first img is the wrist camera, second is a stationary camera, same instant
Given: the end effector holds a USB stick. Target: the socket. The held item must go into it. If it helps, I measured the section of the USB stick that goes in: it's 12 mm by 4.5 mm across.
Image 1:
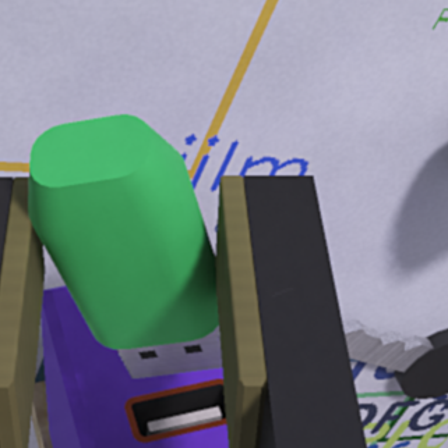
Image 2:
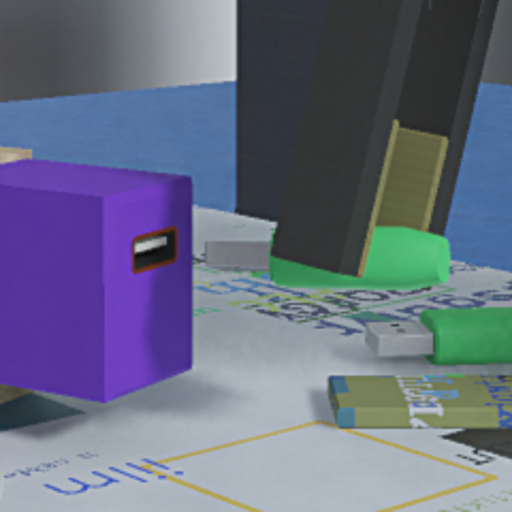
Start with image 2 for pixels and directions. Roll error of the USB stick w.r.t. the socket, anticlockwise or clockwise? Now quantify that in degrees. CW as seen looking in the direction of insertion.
15.3° clockwise
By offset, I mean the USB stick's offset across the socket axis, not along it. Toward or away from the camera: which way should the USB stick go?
Toward the camera
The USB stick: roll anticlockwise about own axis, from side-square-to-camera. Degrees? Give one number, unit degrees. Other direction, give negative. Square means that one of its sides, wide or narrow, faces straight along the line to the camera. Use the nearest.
-4.4
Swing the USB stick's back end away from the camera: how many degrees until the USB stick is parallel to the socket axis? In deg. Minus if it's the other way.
-15.0
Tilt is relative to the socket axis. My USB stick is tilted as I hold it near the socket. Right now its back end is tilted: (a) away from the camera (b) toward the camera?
a
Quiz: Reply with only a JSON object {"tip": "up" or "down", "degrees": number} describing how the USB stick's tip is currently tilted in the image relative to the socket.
{"tip": "down", "degrees": 6.5}
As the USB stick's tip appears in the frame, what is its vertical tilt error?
Tip tilted down
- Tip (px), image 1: (179, 357)
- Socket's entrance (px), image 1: (182, 409)
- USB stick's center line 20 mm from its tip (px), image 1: (141, 270)
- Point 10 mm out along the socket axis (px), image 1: (187, 365)
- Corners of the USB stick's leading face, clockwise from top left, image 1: (131, 347), (227, 334), (230, 368), (131, 380)
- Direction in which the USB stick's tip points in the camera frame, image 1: [0.23, 0.57, 0.79]
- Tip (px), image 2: (214, 256)
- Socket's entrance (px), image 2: (155, 249)
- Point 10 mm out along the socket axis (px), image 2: (201, 256)
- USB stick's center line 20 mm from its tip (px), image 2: (325, 257)
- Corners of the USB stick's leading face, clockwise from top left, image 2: (204, 240), (225, 246), (224, 271), (203, 266)
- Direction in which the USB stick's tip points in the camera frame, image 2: [-0.95, 0.02, 0.30]
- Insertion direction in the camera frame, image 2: [-0.84, -0.06, 0.55]
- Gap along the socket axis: 12.0 mm
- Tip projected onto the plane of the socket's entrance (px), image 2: (158, 248)
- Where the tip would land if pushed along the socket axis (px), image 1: (175, 411)
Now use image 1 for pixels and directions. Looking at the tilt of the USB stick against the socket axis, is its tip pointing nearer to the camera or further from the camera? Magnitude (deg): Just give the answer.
8.7° further
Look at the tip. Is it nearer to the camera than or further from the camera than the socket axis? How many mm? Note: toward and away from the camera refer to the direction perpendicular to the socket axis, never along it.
0.3 mm nearer
